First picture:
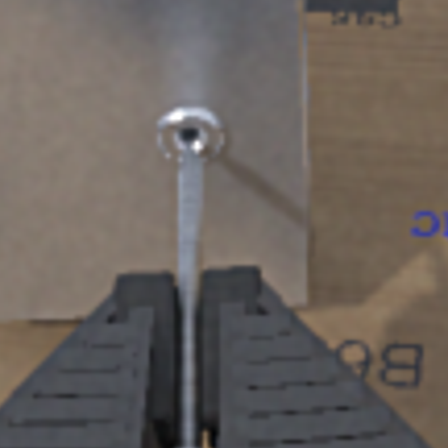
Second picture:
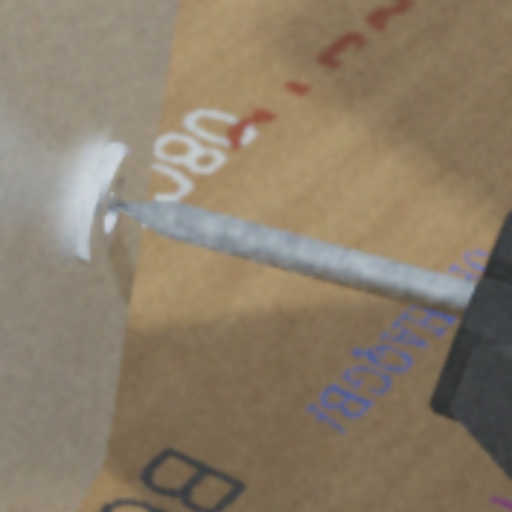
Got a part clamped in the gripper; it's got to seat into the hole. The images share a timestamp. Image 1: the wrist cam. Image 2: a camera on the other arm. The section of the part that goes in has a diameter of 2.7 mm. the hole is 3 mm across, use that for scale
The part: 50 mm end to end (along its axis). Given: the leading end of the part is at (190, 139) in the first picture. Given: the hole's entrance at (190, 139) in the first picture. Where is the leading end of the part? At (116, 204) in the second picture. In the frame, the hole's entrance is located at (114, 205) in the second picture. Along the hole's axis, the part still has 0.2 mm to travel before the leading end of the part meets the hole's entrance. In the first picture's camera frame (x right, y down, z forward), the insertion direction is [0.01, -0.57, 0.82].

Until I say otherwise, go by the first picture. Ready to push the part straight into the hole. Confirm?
Yes. It's lined up and straight, so push it straight in.
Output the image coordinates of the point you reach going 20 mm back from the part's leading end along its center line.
(189, 249)
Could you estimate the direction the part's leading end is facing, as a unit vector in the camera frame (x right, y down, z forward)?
[0.00, -0.57, 0.82]
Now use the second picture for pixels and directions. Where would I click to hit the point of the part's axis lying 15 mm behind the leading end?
(317, 259)
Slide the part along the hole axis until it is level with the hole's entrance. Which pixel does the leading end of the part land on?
(114, 204)
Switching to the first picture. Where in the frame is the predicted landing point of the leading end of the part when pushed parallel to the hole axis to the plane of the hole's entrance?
(190, 138)
